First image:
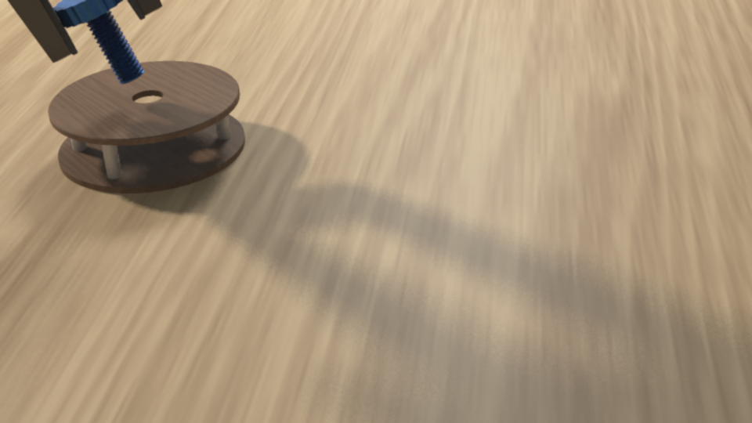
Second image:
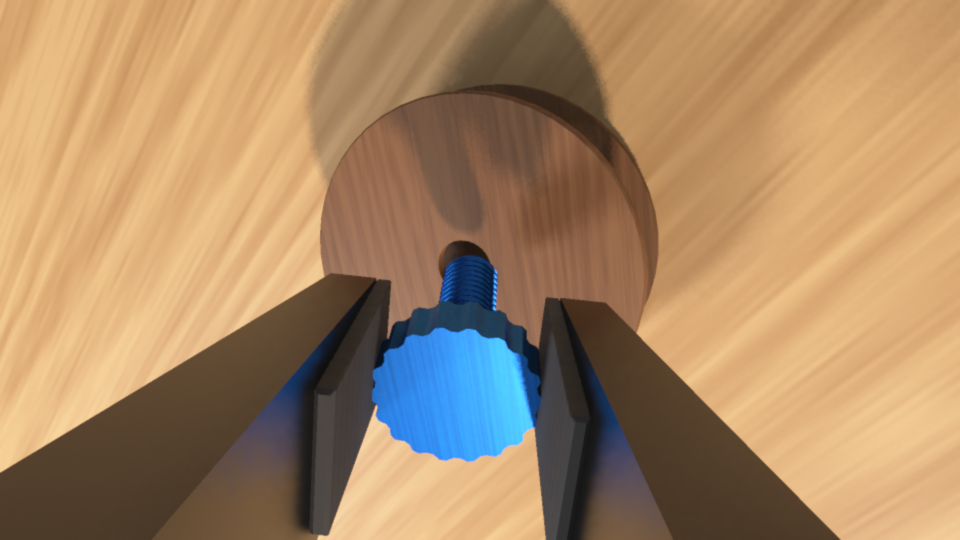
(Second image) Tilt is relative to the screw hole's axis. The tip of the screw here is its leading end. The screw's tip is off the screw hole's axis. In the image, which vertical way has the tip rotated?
Up
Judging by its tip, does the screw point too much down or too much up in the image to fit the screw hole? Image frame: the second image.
up
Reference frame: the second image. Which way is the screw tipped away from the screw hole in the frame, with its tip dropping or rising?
rising
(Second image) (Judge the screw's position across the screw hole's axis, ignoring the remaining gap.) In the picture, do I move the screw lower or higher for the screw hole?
Move it lower in the picture.
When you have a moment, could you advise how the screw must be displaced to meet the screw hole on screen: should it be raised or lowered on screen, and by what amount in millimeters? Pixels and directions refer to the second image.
Lowered, 1.6 mm
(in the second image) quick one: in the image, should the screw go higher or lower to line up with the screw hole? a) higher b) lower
b
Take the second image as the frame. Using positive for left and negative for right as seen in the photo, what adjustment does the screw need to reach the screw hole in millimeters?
+4.8 mm
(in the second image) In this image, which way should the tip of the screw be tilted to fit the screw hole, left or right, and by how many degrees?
Right, 17 degrees
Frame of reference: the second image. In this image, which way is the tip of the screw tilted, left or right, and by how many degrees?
Left, 17 degrees
